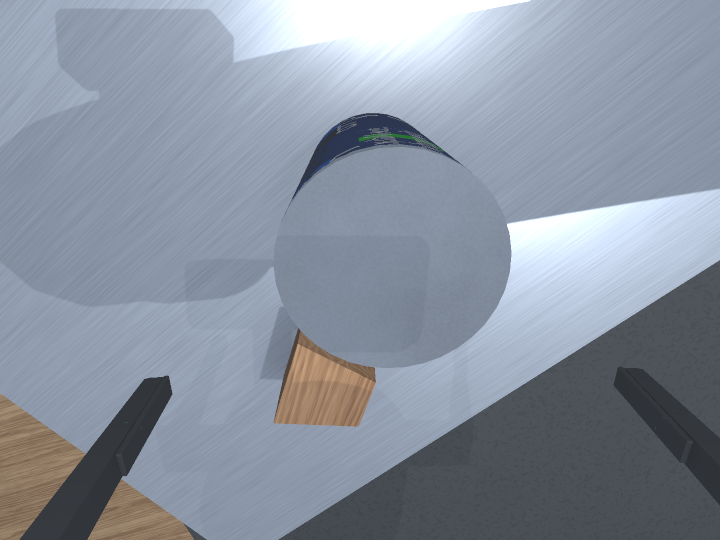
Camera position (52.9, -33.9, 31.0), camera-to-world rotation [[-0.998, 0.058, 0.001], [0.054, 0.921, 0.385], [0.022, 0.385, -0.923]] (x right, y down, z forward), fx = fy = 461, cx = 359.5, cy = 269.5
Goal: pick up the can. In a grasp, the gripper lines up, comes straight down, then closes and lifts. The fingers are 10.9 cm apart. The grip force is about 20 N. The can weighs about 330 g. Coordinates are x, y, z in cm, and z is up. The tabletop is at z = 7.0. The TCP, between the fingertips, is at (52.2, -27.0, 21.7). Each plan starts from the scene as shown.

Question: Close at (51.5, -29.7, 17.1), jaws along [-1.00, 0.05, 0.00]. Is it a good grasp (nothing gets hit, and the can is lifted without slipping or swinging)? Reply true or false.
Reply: true

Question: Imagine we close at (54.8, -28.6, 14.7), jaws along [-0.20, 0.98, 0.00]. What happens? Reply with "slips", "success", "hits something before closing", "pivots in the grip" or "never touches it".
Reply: slips

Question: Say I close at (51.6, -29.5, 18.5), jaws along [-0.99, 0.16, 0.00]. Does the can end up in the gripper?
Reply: Yes
